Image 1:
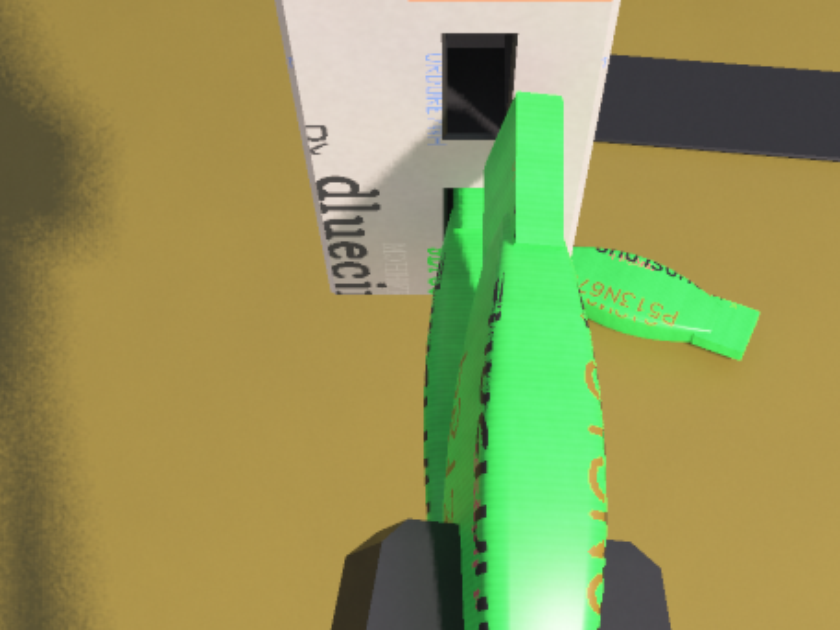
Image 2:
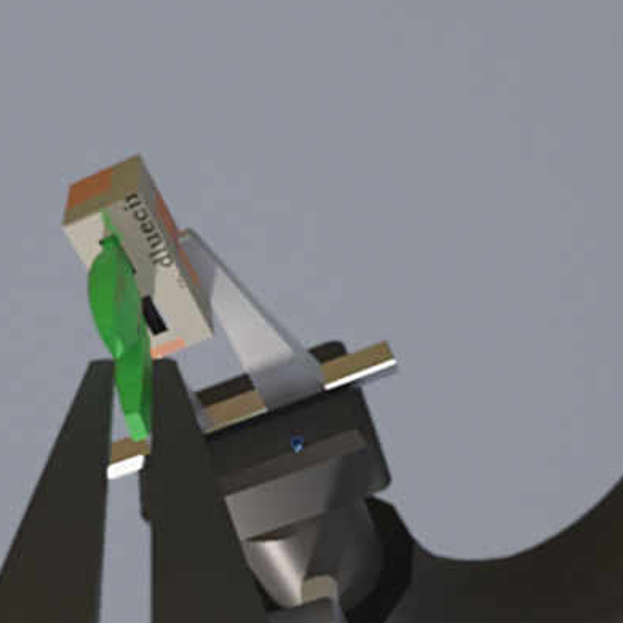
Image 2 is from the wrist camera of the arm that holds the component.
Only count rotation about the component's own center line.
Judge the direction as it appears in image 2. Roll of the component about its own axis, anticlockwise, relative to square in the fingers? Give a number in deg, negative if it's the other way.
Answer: 15
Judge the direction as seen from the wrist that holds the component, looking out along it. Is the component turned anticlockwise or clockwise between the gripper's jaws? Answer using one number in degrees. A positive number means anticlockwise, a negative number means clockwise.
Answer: 15
